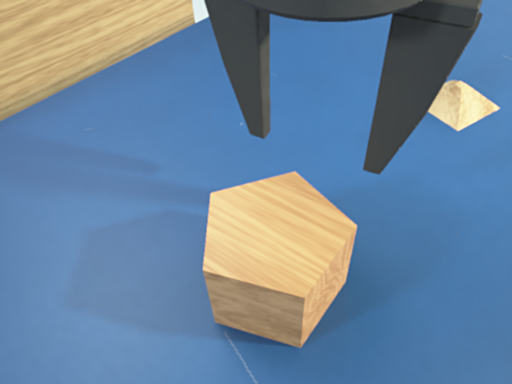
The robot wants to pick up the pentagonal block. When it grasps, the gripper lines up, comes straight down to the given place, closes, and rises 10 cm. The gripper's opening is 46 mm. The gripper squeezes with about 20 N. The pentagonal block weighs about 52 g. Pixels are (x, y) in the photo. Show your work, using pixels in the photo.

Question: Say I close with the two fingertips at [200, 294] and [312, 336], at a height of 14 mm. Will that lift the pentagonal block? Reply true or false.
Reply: Way in: clear.
The fingers overlap it by 25 mm from their tips.
Width at the pads: 38 mm
Once gripped, the pads press on it about 20° from head-on.
Weight: about 52 g
Center of mass: [274, 257], 24 mm horizontally from the middle of where it's gripped
The pads can hold that.
Answer: true
